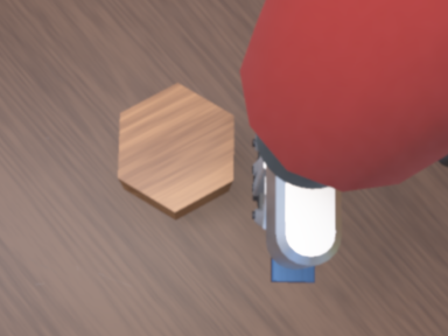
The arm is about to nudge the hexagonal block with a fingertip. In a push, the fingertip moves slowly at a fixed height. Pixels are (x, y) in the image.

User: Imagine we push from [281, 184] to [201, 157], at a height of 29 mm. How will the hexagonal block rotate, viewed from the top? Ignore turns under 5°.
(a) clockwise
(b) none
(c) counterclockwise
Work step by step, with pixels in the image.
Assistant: In the image, it goes mostly left.
The center of mass is at [176, 154]. Projected to the push's height, it's at [176, 149].
The push's line passes through the center of mass.
Pushing left, through the center of mass, slides it with almost no turn.
Answer: b
